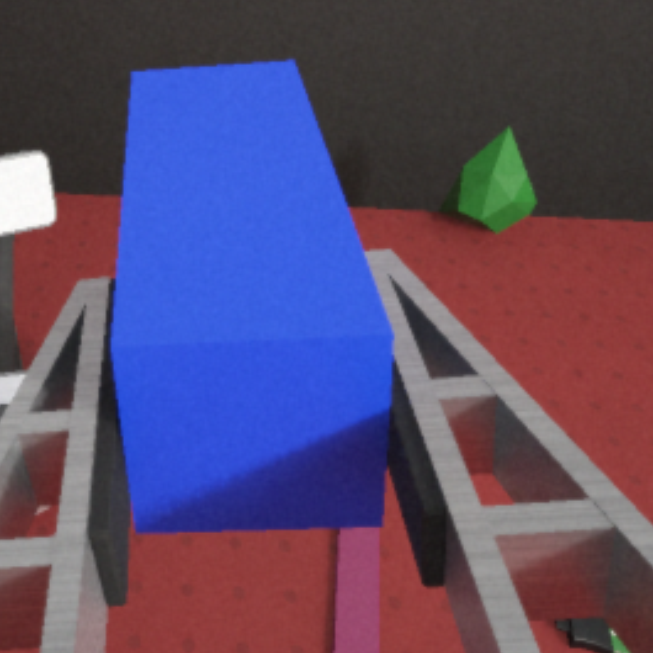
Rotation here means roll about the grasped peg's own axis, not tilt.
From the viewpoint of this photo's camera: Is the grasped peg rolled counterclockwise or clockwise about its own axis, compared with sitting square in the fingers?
Clockwise
